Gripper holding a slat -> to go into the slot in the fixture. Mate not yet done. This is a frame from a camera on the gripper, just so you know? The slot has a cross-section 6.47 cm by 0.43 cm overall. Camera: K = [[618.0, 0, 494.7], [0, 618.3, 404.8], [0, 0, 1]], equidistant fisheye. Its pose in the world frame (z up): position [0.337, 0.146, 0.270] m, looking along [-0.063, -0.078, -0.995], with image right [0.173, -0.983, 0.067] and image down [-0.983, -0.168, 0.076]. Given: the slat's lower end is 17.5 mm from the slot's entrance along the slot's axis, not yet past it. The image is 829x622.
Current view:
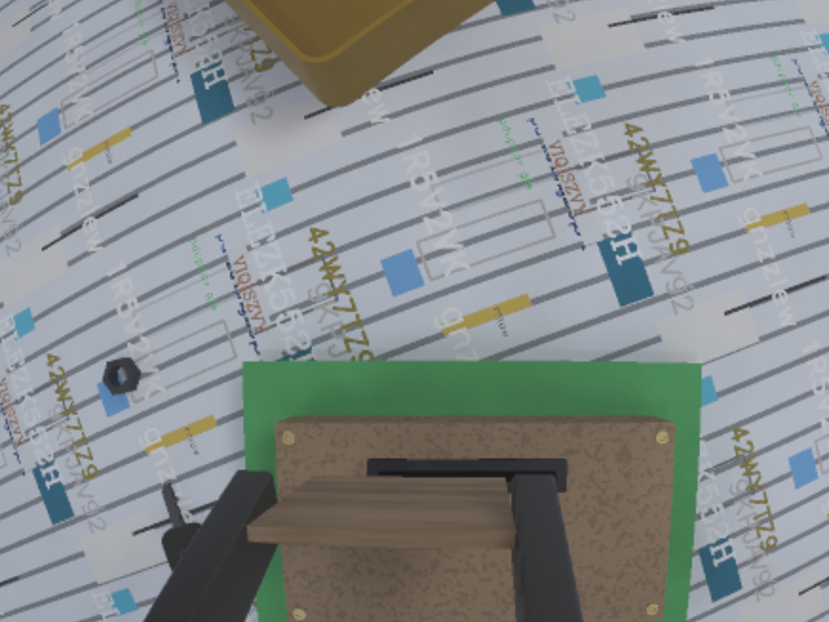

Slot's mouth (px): (467, 476)
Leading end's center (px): (407, 482)
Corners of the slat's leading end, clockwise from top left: (314, 475), (505, 477), (504, 489), (314, 486)
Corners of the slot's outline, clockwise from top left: (377, 470), (556, 470), (556, 481), (378, 482)
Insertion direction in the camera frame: [-0.07, -0.08, 0.99]
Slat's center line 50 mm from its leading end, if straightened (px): (393, 521)
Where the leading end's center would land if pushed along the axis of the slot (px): (411, 473)
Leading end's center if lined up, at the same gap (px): (468, 486)
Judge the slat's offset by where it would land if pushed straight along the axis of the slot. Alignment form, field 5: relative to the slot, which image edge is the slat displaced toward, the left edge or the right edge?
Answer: Left edge
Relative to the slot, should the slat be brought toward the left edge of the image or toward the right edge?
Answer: It should be brought toward the right edge.
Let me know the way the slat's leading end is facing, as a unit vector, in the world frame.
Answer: [0.02, -0.04, -1.00]
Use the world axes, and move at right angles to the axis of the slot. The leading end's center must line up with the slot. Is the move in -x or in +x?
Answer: +x
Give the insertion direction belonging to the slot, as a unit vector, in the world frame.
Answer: [0.00, 0.00, -1.00]
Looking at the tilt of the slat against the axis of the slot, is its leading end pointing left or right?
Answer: Right
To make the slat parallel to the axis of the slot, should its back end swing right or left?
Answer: Right
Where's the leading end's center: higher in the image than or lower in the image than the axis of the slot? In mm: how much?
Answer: Higher, 1.5 mm
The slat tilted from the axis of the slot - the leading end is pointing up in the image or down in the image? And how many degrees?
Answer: 0°
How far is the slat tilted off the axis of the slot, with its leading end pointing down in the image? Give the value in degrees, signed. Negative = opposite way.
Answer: 0
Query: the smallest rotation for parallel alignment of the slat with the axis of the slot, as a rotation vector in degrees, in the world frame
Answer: [2, 1, 0]
